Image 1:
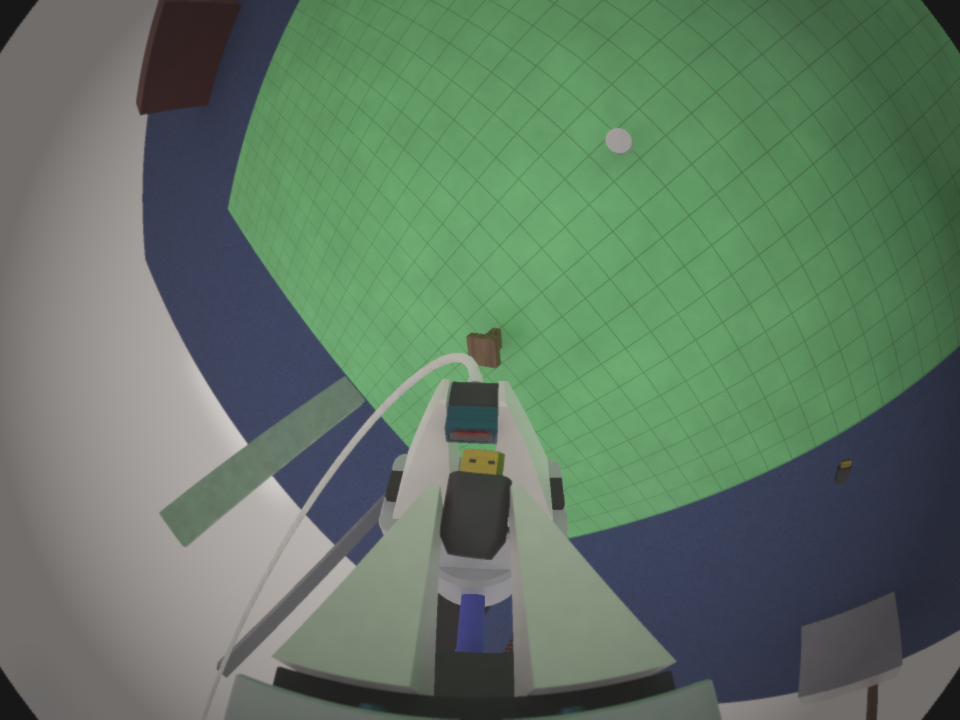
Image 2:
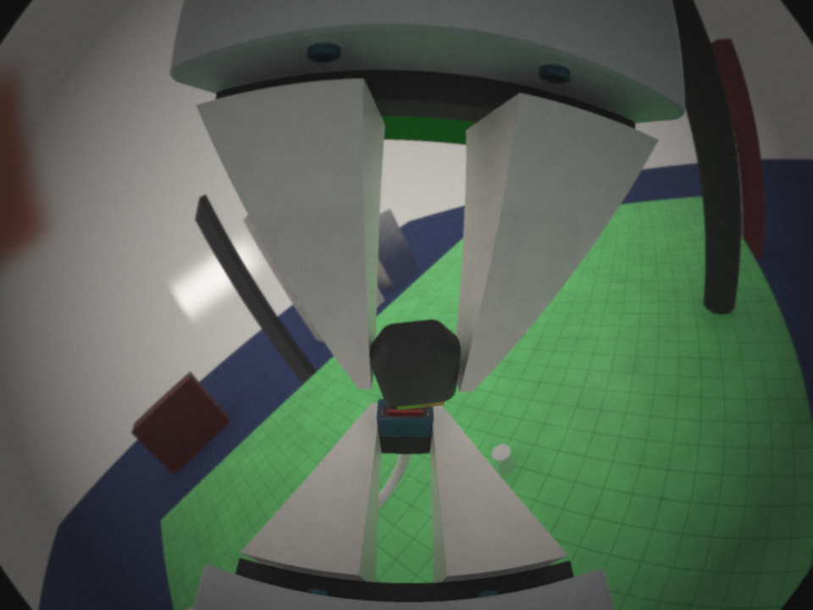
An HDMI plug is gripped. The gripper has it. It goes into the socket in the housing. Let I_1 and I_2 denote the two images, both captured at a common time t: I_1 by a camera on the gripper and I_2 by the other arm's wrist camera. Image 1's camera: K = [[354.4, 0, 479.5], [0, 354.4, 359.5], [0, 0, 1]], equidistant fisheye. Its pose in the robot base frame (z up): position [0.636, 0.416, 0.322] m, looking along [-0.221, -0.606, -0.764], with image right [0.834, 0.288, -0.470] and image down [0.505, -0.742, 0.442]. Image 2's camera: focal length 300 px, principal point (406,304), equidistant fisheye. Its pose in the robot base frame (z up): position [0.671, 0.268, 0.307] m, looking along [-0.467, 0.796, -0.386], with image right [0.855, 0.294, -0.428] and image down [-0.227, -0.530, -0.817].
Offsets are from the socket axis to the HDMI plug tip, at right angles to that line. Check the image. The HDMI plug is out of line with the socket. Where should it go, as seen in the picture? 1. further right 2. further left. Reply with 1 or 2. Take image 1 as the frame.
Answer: 2
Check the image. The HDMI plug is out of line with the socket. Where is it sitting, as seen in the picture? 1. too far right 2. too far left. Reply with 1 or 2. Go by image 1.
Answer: 1
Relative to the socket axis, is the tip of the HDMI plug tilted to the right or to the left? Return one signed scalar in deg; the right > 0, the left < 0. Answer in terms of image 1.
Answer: +4
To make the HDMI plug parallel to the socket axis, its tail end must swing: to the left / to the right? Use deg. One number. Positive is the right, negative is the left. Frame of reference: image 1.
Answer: +4
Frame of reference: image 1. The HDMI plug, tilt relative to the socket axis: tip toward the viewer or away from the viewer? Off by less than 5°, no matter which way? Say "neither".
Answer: toward
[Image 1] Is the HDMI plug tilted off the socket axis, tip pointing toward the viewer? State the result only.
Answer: yes
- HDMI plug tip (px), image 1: (484,452)
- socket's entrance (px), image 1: (471,435)
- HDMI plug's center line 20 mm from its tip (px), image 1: (476,510)
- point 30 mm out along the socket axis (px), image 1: (464,514)
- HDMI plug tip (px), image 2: (420,401)
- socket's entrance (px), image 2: (405,409)
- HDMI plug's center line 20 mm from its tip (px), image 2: (416,369)
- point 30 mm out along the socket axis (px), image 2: (404,338)
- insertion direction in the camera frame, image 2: [0.00, 0.83, 0.55]
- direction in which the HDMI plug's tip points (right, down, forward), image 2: [0.09, 0.66, 0.75]
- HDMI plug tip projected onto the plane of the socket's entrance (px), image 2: (420,412)
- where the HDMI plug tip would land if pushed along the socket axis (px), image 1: (484,438)
